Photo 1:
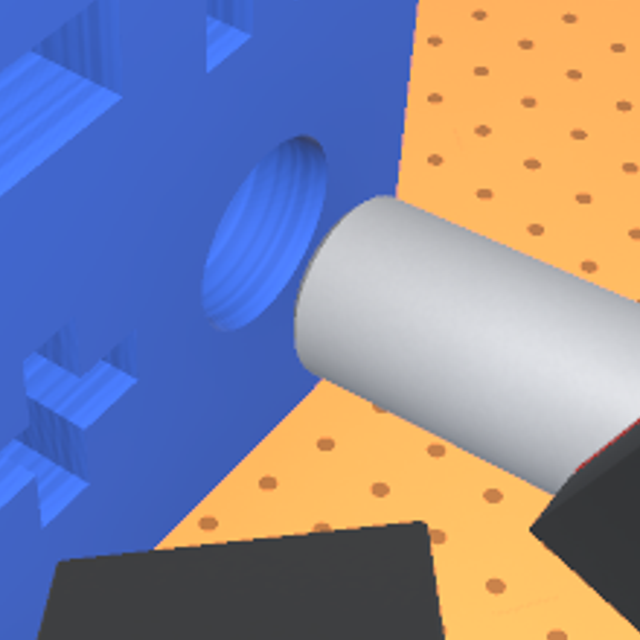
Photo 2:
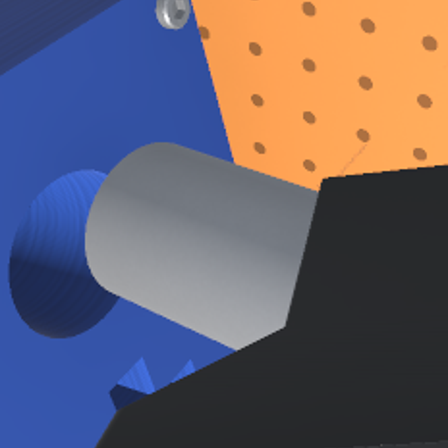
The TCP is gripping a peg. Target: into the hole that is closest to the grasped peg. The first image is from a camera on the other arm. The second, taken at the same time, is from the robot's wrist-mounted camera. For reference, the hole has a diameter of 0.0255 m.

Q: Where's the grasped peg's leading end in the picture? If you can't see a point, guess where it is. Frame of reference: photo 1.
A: [346, 283]

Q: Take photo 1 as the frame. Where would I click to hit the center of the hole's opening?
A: [266, 235]

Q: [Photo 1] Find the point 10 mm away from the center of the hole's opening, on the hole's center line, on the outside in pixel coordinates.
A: [333, 270]

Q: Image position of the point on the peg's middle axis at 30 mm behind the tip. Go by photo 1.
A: [553, 380]

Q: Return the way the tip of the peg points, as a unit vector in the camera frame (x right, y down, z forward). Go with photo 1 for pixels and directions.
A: [-0.73, -0.45, 0.51]

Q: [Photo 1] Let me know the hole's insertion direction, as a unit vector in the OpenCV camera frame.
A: [-0.78, -0.49, 0.39]

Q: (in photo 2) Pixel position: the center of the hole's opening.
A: [78, 254]

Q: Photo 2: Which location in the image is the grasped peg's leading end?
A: [142, 217]

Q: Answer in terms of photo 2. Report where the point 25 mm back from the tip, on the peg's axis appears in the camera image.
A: [275, 269]

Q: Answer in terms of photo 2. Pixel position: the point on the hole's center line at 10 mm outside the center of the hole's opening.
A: [129, 266]

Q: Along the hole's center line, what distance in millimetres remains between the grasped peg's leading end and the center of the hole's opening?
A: 9.2 mm

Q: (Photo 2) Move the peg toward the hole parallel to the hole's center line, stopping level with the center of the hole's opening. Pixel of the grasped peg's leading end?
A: [95, 207]

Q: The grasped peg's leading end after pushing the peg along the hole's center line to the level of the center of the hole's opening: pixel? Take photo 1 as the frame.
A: [286, 252]

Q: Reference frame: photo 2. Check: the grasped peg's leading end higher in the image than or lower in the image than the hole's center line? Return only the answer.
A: higher

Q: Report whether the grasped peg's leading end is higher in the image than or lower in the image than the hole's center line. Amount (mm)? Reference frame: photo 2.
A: higher, 7.5 mm

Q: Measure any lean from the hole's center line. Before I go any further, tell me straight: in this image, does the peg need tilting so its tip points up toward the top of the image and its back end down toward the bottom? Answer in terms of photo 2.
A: No

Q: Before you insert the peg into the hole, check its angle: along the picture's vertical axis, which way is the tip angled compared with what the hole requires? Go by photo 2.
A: Up

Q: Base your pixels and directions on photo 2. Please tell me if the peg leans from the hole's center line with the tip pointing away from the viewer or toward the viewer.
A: away

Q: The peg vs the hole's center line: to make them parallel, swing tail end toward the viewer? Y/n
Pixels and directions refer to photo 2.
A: no

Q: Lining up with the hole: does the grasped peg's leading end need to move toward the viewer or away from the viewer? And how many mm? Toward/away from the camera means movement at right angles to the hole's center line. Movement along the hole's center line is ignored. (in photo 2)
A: toward, 1.0 mm

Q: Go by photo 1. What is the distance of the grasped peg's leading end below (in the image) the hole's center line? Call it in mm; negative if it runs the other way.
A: 0.7
